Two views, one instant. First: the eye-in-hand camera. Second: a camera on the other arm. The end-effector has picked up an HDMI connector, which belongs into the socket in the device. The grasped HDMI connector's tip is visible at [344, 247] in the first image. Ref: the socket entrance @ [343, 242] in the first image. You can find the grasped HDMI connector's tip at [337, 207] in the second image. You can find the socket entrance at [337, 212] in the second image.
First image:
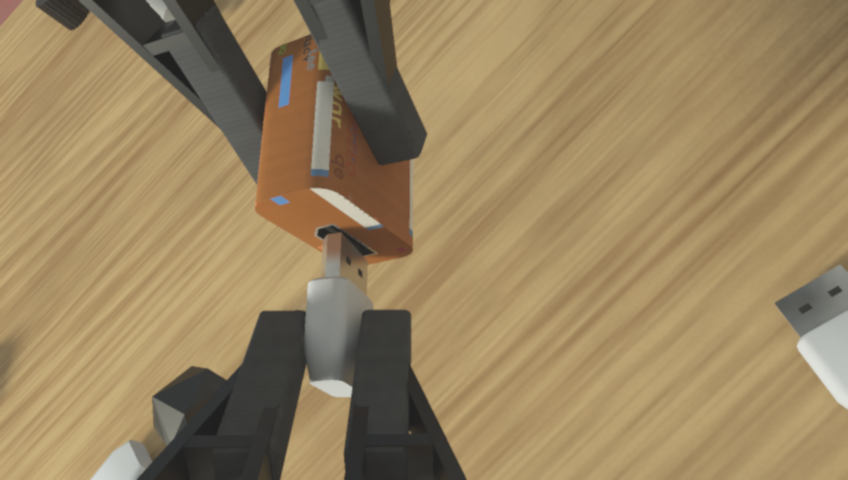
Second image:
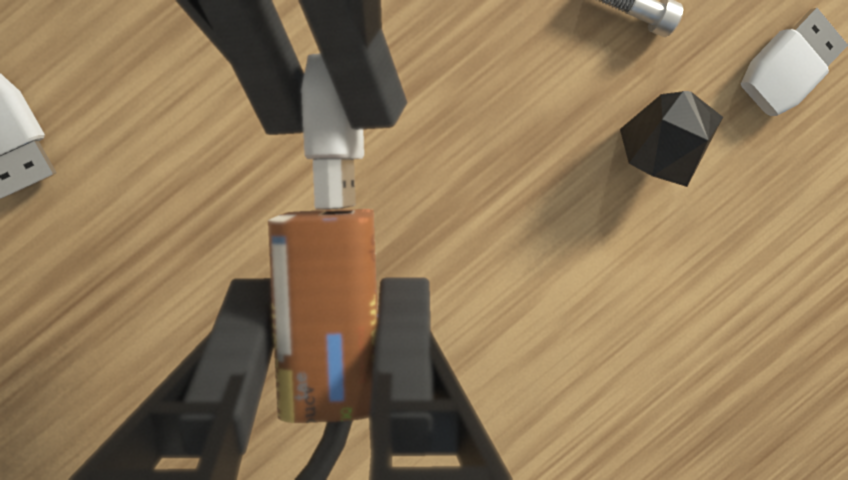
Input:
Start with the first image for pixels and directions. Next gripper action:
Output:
Twist the HDMI connector 12° anticlockwise, as seen from its back end. Then guide it straight in.
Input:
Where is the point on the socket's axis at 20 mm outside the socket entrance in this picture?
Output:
[338, 344]
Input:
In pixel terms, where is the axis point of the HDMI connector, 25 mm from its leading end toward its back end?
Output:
[338, 377]
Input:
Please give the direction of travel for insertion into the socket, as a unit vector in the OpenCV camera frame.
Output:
[-0.01, -0.91, 0.41]
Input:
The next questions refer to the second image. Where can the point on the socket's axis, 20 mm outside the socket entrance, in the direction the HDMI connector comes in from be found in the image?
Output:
[333, 103]
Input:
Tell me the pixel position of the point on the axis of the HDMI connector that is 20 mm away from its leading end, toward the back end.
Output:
[333, 98]
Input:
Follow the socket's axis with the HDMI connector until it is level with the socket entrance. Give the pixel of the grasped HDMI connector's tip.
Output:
[337, 212]
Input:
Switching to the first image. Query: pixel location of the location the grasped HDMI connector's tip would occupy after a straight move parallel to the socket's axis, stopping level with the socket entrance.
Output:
[344, 242]
